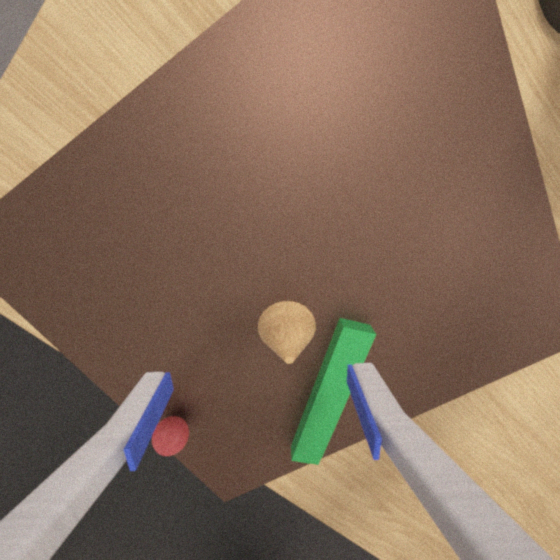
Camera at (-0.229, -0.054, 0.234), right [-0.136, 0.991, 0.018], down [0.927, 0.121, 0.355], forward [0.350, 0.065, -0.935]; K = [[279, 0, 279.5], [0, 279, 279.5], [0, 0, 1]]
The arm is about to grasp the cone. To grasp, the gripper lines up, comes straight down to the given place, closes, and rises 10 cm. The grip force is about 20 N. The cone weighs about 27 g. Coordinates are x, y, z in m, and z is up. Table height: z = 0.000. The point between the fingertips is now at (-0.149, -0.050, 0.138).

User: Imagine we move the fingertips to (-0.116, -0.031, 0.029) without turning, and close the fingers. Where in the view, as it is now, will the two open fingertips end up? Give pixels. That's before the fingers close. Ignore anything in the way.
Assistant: (240, 323) and (329, 320)

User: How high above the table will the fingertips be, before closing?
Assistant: 0.029 m

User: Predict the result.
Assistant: The fingers miss it, and close on air.

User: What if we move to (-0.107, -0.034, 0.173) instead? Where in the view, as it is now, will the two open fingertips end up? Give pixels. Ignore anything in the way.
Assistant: (184, 546) and (388, 536)

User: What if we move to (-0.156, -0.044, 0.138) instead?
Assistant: (188, 367) and (366, 359)
